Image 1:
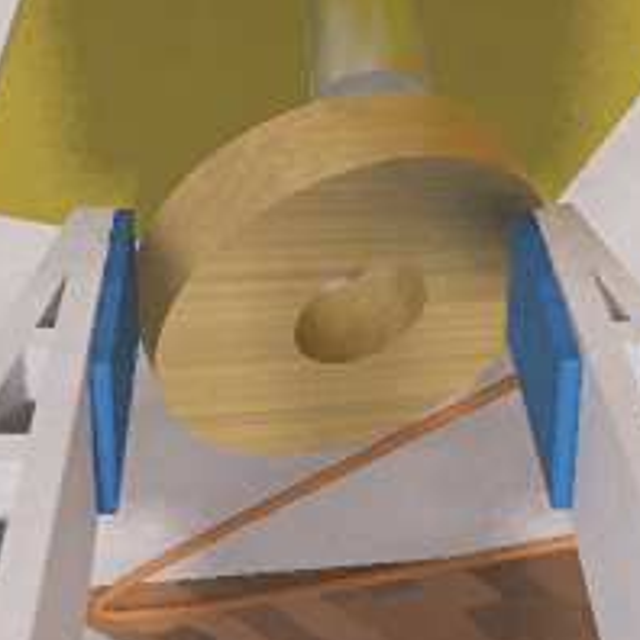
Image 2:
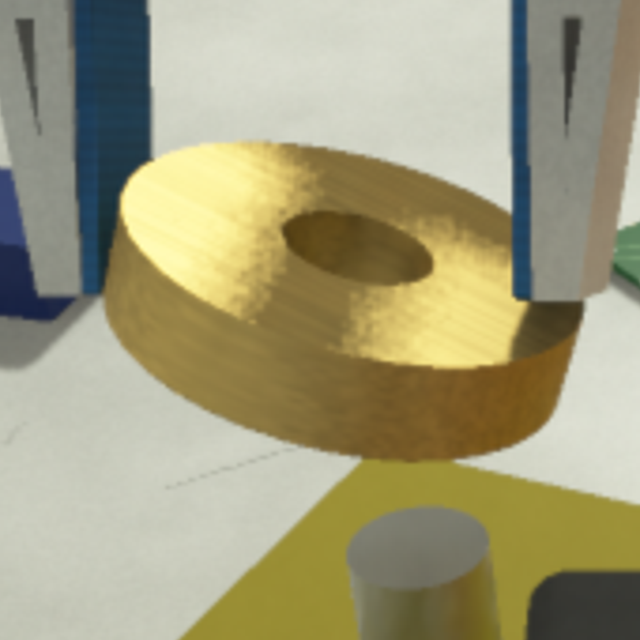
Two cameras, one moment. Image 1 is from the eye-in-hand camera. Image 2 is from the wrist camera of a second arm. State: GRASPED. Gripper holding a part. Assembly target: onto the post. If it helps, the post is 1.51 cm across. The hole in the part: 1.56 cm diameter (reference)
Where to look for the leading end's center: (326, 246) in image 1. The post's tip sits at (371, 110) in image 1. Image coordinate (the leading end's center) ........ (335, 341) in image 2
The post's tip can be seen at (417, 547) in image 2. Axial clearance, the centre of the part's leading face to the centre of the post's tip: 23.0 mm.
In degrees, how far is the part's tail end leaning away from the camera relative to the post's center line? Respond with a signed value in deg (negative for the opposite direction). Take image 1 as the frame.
-6.6
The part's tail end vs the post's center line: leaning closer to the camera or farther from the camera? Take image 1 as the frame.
closer
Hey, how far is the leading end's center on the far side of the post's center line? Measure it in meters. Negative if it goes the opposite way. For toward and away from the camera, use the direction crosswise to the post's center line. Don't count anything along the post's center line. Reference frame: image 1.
-0.0039
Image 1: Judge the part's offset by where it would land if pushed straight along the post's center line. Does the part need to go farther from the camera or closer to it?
Farther from the camera, by 3.9 mm.
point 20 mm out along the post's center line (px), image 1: (380, 242)
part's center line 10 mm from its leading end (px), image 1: (358, 310)
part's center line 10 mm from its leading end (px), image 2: (356, 254)
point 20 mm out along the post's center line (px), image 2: (394, 385)
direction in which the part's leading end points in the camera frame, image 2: [-0.28, 0.84, 0.46]
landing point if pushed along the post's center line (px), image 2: (364, 526)
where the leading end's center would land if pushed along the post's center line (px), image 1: (320, 92)
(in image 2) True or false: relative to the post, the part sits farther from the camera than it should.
True
